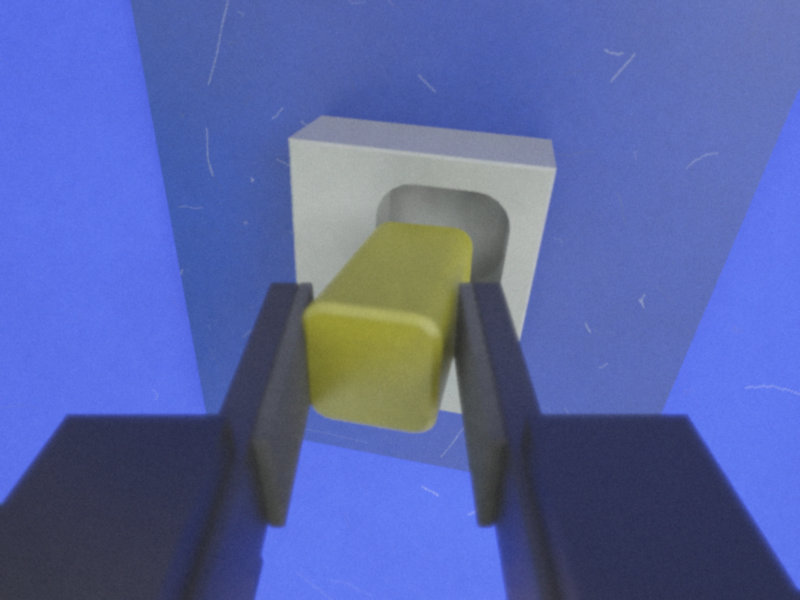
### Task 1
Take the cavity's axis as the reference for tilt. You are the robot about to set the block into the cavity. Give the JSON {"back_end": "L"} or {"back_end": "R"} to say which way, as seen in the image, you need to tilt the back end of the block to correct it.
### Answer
{"back_end": "R"}
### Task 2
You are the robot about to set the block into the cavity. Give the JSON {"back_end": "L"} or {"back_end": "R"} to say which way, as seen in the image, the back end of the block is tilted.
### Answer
{"back_end": "L"}
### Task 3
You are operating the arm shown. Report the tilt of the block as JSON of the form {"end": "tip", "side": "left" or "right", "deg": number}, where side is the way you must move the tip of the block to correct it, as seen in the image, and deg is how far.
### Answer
{"end": "tip", "side": "left", "deg": 3}
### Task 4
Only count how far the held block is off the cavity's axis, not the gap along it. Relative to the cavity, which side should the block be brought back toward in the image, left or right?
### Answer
Right
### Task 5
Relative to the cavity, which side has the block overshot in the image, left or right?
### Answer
Left
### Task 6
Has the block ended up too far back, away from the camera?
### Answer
Yes
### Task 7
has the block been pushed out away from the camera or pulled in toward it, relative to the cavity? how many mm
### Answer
pushed out away from the camera, 0.7 mm
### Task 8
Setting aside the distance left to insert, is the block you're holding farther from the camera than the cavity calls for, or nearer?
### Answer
Farther
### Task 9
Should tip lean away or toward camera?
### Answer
toward
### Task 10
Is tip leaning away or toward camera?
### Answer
away
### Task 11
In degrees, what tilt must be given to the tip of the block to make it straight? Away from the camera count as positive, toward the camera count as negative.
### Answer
-4°
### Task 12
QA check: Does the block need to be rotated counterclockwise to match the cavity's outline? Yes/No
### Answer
No
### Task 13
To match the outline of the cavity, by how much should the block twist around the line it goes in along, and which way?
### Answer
Clockwise, 3°.
